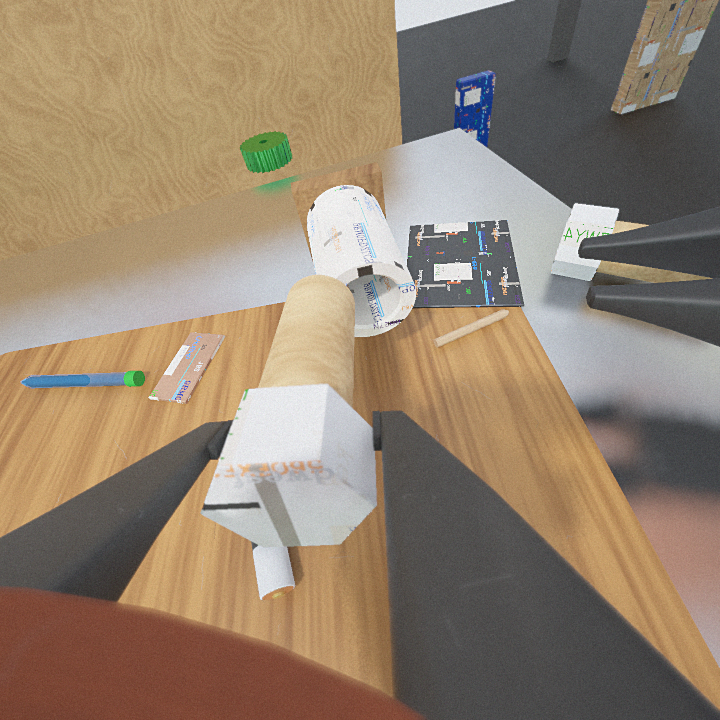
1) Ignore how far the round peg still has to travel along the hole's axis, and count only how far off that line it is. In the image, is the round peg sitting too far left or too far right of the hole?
Left

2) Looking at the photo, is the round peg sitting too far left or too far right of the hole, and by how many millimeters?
Too far left, 22.5 mm

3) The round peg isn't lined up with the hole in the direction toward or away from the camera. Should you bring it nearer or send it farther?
Farther

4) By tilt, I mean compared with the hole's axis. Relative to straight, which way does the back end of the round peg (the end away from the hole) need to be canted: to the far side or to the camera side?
Far side

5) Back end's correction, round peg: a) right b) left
a

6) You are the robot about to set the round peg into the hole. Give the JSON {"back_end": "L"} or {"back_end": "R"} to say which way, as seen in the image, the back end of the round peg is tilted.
{"back_end": "L"}

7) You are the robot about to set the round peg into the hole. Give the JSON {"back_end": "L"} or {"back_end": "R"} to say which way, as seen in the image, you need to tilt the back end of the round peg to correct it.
{"back_end": "R"}
